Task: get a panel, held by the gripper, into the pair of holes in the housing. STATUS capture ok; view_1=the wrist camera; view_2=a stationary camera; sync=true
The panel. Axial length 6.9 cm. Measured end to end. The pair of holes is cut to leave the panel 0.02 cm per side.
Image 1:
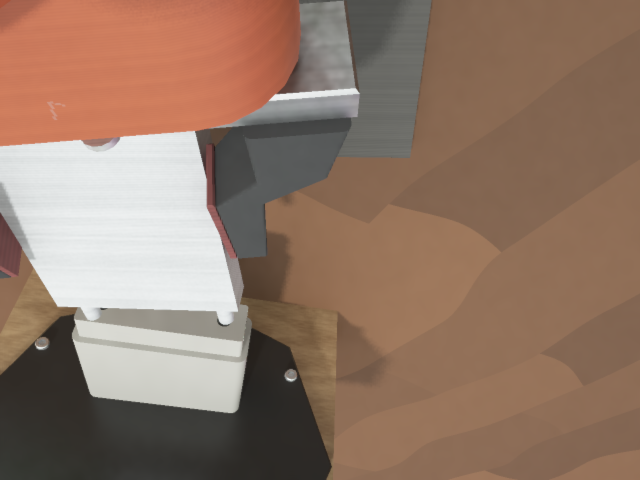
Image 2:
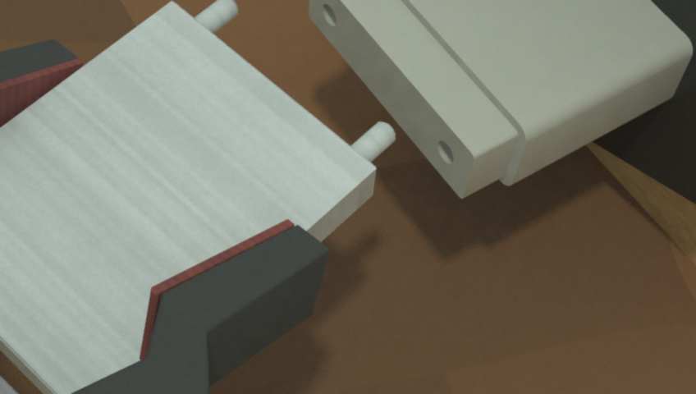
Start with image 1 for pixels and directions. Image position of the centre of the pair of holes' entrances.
(164, 312)
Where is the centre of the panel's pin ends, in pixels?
(160, 317)
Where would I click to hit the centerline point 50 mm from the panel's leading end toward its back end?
(99, 170)
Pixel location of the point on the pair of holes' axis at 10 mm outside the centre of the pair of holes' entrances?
(163, 293)
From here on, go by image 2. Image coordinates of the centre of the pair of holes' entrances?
(385, 81)
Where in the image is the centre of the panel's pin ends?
(308, 65)
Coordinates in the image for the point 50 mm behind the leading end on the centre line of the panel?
(82, 249)
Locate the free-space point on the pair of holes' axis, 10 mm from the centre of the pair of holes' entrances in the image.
(340, 103)
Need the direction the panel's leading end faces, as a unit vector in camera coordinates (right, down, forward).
[0.68, -0.61, 0.39]
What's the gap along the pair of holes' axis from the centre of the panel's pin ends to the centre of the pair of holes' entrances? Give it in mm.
16.1 mm
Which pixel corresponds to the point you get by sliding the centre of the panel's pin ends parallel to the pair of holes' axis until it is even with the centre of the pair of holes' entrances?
(385, 29)
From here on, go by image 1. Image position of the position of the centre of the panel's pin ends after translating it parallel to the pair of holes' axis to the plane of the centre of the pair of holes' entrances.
(162, 347)
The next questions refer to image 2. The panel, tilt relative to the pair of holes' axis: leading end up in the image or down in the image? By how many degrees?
up, 13°
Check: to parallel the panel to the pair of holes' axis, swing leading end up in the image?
no
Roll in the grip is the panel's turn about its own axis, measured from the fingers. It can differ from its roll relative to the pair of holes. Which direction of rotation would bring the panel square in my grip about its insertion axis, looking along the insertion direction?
Counterclockwise
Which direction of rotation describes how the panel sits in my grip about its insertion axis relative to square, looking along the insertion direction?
Clockwise
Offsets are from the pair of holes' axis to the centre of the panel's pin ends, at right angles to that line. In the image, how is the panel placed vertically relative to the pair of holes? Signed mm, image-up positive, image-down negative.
+8.4 mm
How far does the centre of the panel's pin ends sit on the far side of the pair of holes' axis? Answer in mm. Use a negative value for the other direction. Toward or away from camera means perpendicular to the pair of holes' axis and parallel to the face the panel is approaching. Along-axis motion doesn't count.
-8.9
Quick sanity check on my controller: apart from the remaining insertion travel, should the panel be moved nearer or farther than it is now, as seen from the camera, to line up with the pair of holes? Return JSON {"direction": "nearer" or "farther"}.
{"direction": "farther"}
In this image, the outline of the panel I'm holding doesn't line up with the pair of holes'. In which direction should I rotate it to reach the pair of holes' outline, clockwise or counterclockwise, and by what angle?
Counterclockwise, 2°.
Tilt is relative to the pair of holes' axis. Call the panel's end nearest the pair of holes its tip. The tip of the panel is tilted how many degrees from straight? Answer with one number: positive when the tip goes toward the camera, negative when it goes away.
-4°
